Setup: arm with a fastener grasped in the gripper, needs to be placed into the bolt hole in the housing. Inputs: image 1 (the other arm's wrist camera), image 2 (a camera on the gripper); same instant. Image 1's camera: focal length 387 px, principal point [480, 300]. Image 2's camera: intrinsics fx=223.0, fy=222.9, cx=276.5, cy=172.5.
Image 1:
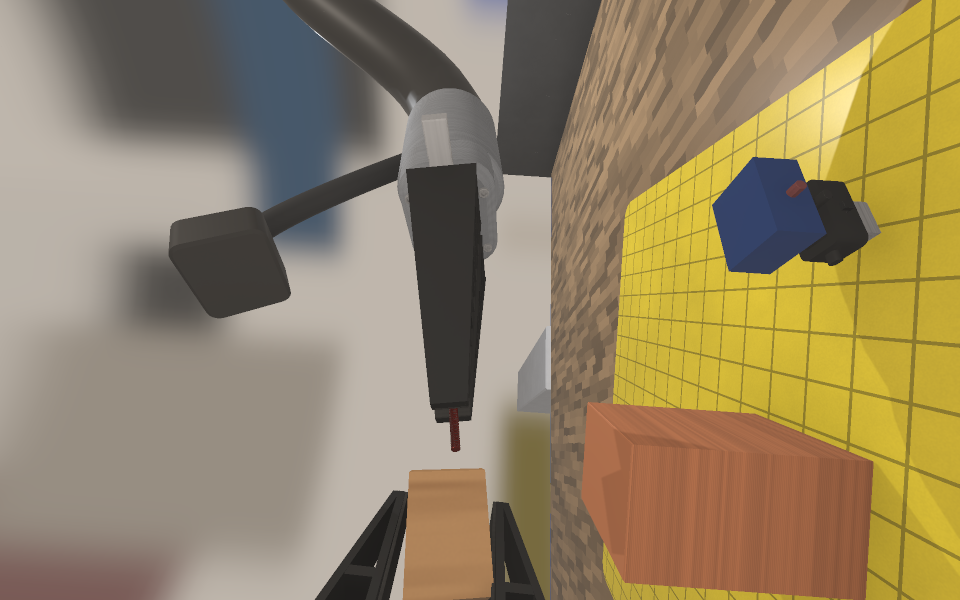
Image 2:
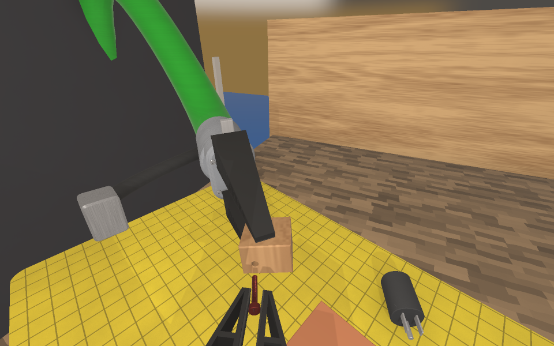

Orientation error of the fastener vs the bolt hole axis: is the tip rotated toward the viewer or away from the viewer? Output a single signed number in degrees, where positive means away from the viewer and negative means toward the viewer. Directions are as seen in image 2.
+3
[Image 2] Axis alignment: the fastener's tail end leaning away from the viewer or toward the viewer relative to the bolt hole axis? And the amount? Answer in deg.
Toward, 3°
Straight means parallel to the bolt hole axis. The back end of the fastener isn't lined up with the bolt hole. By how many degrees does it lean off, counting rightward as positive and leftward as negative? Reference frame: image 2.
+7°
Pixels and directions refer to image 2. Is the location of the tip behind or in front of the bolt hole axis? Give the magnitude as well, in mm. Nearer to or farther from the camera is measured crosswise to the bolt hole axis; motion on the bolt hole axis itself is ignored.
Behind, 0.2 mm
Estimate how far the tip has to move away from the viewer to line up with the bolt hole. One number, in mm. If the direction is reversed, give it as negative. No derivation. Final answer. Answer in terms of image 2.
-0.2
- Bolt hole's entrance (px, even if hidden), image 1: [455, 477]
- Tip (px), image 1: [455, 449]
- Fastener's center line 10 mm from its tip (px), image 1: [454, 420]
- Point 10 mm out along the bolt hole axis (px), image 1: [454, 443]
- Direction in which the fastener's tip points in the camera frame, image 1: [0.10, 0.65, -0.76]
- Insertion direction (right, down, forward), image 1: [0.07, 0.74, -0.66]
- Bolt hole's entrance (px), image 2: [254, 264]
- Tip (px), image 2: [254, 276]
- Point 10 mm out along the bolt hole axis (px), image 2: [252, 278]
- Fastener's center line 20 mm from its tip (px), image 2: [254, 310]
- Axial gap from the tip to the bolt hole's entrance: 8.4 mm
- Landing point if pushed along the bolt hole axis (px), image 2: [256, 265]
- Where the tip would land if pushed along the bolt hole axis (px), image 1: [456, 478]
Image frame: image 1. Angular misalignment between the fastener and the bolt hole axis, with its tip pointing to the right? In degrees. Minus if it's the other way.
+2
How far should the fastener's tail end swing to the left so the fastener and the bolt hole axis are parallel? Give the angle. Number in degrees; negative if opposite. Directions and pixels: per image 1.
-2
